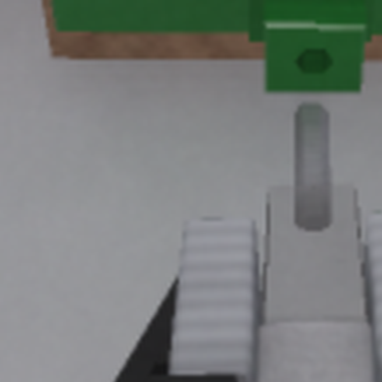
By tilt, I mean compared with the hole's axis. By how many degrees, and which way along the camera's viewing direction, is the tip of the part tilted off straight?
11° toward the camera
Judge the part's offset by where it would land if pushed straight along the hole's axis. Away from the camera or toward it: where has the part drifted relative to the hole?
Away from it
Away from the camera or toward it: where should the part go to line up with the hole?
Toward it
